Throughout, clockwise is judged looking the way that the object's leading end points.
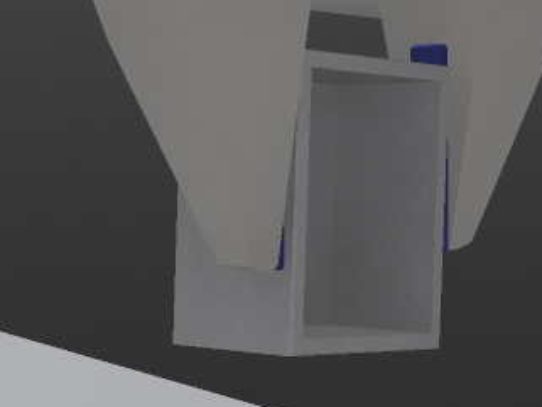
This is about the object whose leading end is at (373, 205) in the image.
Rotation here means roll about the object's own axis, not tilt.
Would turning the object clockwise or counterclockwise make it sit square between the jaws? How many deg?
clockwise, 4.3°
